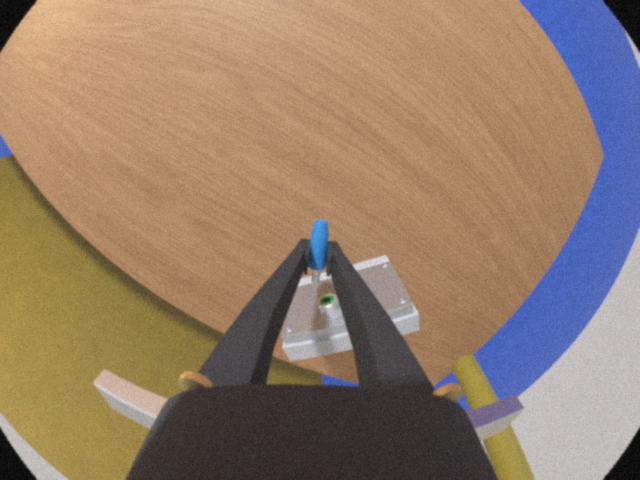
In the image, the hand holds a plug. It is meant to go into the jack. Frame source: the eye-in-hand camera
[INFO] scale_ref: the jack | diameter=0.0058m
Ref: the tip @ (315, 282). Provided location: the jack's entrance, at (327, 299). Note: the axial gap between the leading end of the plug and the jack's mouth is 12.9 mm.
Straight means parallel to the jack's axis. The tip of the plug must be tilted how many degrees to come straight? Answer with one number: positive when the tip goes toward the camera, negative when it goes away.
-3°
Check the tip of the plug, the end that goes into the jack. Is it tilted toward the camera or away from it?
Toward the camera
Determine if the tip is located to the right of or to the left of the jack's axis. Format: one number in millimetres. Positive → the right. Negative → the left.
-3.0
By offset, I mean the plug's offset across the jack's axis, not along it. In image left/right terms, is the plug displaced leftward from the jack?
Yes
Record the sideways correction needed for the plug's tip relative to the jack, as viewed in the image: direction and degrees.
Right, 23°
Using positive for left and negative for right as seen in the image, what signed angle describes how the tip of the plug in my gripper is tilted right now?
23°
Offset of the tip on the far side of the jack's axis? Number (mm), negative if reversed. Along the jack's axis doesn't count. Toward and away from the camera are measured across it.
5.4
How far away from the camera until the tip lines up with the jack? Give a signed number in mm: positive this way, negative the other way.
-5.4
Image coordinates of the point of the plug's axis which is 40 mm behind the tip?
(320, 222)
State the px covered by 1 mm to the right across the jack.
1.5
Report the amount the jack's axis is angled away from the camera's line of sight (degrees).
53°
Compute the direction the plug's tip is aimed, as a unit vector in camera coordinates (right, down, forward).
[-0.09, 0.95, 0.28]
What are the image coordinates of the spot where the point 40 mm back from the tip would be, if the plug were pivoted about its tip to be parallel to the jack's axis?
(294, 227)
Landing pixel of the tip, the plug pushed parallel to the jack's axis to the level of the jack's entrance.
(321, 297)
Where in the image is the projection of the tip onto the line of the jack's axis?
(321, 284)
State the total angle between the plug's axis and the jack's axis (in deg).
23°
